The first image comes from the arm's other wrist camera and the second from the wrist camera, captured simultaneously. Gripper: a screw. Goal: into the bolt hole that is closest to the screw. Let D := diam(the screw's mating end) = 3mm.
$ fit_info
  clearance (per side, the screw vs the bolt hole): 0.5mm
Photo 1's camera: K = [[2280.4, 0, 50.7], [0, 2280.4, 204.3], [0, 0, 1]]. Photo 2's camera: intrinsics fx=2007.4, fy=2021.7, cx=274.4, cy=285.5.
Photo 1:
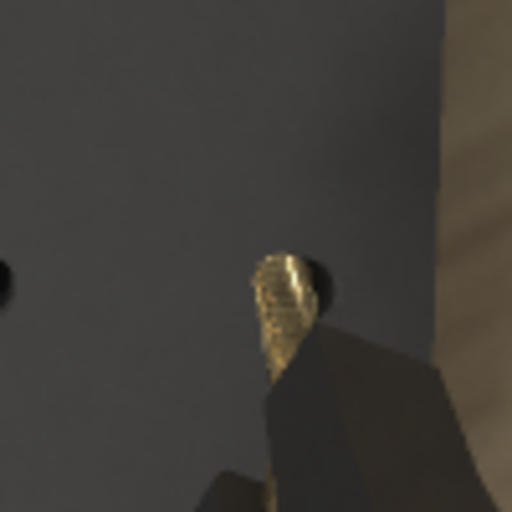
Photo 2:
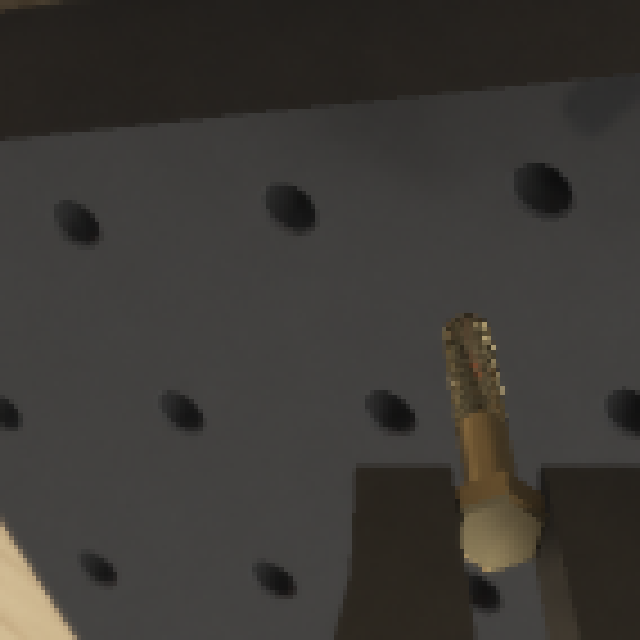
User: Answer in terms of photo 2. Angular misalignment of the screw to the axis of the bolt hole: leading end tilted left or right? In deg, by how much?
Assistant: 21° left

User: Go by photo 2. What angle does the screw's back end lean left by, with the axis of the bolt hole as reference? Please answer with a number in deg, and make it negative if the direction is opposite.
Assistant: -21

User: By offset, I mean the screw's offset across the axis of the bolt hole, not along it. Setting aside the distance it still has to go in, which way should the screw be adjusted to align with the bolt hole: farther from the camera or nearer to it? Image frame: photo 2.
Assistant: Nearer

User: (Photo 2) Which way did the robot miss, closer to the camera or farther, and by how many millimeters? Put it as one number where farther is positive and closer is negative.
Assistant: +3 mm

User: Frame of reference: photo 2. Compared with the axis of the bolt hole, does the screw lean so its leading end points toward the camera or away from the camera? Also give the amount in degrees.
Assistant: 21° away

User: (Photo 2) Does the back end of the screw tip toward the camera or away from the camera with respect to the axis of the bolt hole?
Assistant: Toward
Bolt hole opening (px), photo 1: [301, 291]
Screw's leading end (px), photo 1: [281, 275]
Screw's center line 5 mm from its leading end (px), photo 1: [290, 329]
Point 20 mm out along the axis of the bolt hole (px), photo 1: [351, 327]
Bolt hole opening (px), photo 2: [540, 191]
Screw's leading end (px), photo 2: [466, 333]
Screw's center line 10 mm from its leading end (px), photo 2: [482, 431]
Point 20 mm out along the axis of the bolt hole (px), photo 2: [416, 407]
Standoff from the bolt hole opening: 11 mm
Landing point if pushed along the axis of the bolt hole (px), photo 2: [528, 223]
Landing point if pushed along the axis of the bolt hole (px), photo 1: [260, 260]
